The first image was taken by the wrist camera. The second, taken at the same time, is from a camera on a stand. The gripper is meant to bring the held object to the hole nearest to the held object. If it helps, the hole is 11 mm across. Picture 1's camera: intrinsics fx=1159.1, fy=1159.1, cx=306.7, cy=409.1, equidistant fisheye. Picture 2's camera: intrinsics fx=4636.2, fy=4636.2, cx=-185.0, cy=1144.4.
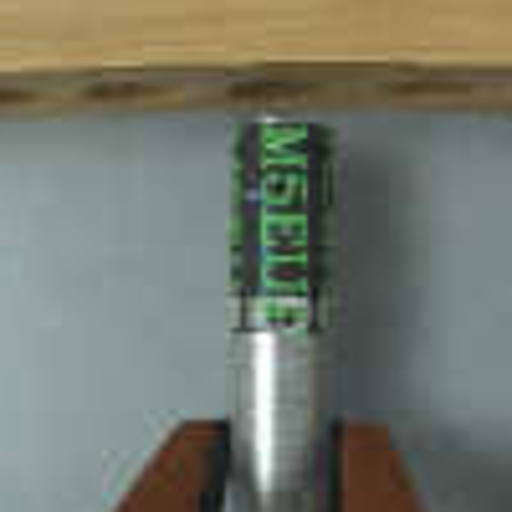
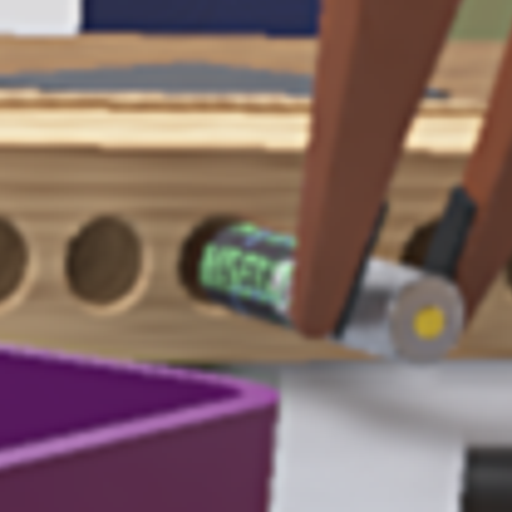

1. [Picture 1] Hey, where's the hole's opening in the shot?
(280, 92)

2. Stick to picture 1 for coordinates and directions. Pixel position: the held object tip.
(282, 128)

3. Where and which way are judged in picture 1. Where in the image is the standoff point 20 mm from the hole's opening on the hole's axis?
(279, 279)

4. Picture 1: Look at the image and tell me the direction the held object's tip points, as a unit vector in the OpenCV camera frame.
[0.01, -1.00, -0.07]

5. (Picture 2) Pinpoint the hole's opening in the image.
(220, 263)

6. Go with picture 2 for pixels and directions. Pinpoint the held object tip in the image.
(237, 267)

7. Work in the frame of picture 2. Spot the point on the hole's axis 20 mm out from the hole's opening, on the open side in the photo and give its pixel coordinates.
(302, 286)

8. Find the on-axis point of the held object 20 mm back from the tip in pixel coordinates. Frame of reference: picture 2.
(320, 291)

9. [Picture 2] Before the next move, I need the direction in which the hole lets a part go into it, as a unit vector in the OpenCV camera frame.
[-0.41, -0.30, 0.86]

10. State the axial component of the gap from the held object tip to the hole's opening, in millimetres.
4.0

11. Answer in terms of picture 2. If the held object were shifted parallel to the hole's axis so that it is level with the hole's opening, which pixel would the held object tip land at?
(221, 263)

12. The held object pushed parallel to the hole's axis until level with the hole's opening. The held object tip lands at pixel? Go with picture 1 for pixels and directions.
(282, 92)

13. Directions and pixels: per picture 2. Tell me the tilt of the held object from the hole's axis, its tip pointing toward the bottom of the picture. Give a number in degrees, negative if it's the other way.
0
